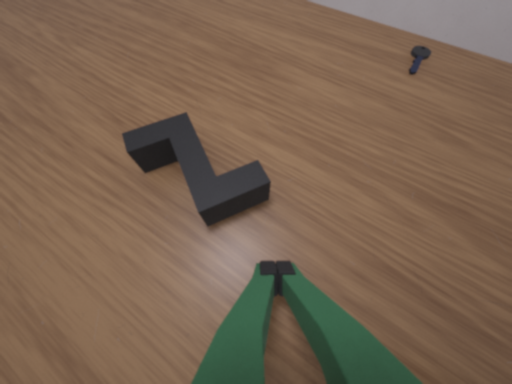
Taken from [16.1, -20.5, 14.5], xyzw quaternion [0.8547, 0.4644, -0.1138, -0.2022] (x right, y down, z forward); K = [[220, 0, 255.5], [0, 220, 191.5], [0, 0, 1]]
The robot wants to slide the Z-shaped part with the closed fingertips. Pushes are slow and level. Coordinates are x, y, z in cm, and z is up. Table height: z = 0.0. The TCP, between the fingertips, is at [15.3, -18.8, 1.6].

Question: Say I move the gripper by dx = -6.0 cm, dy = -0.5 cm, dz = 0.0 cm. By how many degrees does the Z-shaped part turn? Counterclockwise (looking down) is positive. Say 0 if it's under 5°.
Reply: 0
